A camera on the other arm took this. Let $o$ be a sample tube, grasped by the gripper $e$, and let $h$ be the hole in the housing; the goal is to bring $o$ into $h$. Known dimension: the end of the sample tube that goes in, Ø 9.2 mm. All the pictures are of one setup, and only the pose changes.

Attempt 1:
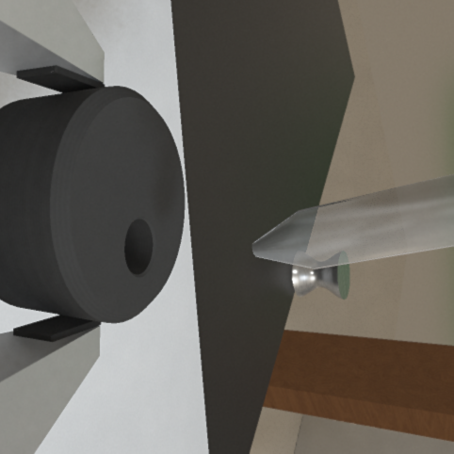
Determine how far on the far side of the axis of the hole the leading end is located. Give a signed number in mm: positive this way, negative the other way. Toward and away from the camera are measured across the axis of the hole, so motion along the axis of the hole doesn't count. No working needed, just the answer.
2.8

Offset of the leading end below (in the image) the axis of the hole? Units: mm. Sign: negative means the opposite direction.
-0.8

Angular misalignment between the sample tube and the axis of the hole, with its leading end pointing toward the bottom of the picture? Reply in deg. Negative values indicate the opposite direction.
15

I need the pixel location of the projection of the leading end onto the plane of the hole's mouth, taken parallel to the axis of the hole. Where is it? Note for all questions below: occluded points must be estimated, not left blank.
(149, 243)

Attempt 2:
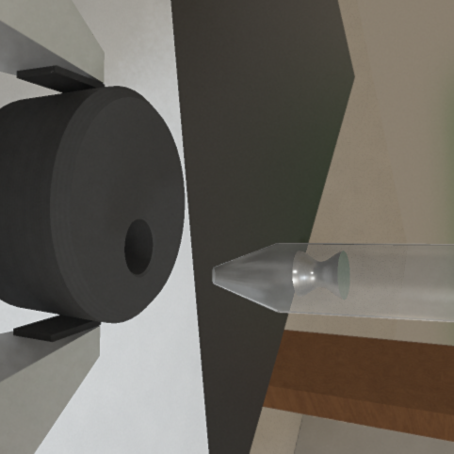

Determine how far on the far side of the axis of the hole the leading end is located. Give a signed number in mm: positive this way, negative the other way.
-13.6

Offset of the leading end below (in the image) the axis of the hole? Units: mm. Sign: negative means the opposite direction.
3.6

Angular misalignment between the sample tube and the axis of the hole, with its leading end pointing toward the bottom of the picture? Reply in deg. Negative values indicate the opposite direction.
4

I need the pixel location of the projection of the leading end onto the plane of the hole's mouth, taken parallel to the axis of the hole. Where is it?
(96, 264)

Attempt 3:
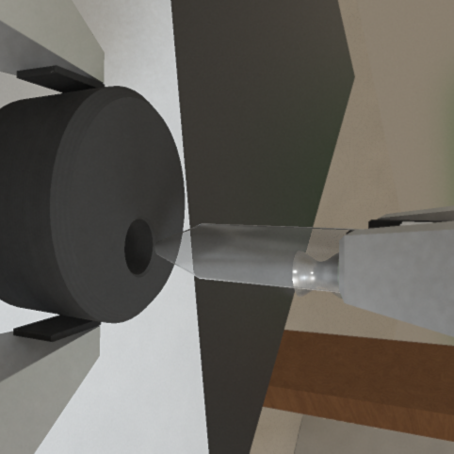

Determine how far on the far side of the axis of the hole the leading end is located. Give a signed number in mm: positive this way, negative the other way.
0.0

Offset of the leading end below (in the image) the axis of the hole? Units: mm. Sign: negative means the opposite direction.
0.0

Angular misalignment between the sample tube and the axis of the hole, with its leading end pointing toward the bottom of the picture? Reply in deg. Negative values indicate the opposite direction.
0

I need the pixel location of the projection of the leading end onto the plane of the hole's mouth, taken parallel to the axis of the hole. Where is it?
(140, 246)

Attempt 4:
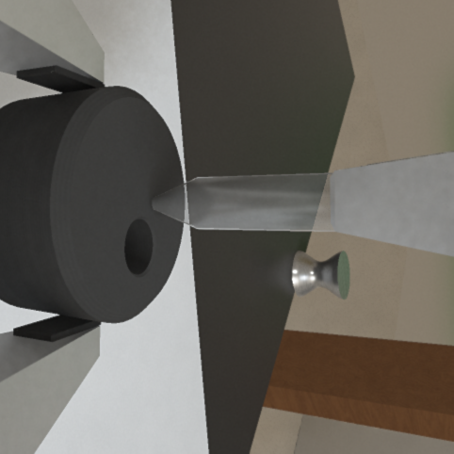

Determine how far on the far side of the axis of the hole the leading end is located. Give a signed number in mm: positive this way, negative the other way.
3.8

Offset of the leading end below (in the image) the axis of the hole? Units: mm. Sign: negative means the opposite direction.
-8.0

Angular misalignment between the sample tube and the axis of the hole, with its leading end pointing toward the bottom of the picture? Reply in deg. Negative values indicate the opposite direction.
1

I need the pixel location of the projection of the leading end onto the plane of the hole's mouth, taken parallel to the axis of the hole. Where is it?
(153, 203)

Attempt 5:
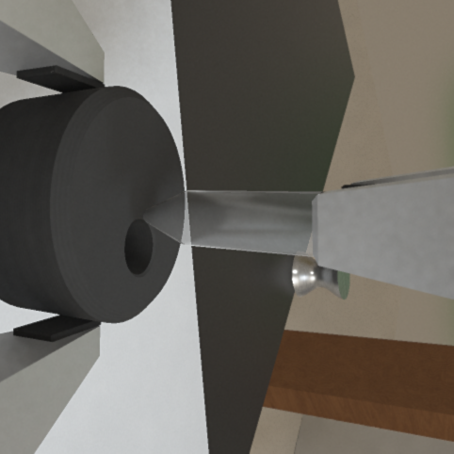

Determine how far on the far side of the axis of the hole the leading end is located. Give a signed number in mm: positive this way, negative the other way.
-0.8

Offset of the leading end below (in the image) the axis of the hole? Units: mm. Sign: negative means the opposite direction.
-5.6

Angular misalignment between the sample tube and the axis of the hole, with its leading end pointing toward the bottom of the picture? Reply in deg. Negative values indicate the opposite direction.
-1

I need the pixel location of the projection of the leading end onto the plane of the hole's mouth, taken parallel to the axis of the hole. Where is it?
(140, 215)

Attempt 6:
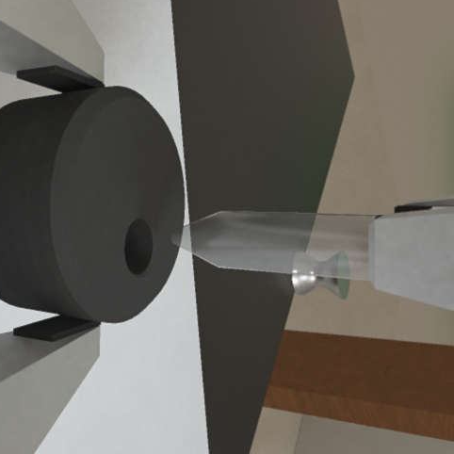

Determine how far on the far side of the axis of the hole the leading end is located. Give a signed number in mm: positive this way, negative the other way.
-0.4

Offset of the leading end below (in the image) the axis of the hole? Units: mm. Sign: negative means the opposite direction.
-2.1

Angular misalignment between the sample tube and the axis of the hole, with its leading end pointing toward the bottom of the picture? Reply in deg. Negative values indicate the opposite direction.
0

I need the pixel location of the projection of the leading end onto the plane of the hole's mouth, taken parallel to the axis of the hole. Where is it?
(140, 234)

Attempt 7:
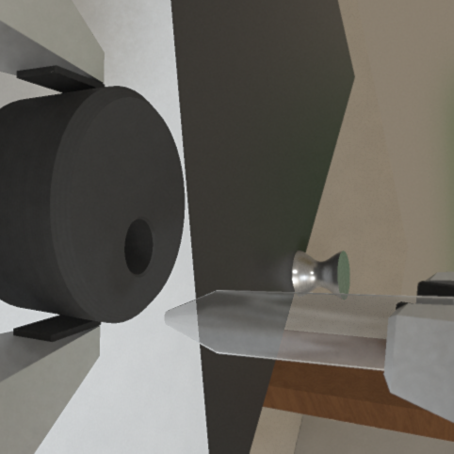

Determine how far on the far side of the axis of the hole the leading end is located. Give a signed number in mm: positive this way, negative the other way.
-8.2

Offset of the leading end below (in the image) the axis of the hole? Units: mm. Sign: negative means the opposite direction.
11.3

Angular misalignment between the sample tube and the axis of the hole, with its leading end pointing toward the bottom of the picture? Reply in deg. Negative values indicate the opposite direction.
5

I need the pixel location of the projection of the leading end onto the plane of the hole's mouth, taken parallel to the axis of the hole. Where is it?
(109, 309)

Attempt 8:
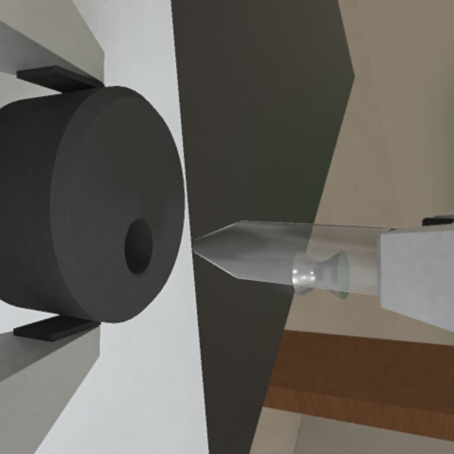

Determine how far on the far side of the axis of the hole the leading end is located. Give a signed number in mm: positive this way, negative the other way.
1.2

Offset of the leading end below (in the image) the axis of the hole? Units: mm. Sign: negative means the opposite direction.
-0.8

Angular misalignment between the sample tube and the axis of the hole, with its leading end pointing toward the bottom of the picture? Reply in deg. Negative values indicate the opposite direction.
-1

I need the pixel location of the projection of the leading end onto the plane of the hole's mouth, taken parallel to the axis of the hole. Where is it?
(144, 242)
